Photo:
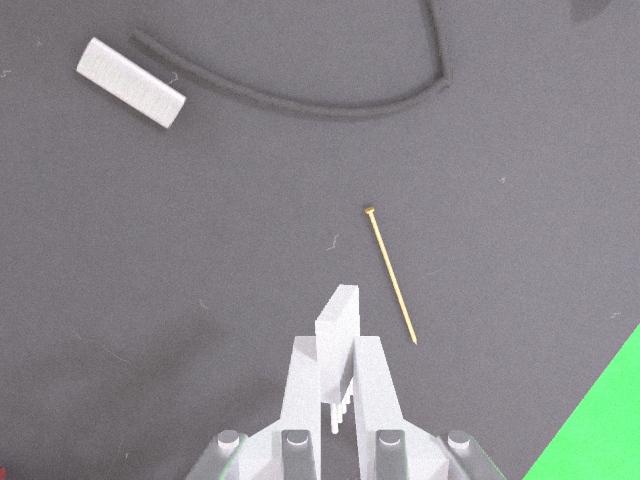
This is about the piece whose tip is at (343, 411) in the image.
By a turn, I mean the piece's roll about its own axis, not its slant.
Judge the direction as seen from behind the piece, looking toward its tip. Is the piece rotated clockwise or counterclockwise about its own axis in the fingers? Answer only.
Clockwise
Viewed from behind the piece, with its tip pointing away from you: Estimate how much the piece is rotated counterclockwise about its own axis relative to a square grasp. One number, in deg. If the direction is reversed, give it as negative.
-16
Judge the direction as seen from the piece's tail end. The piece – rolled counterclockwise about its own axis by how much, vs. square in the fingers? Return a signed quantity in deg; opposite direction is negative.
-16
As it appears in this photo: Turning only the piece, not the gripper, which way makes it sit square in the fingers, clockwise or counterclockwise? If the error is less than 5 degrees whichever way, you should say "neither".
Counterclockwise
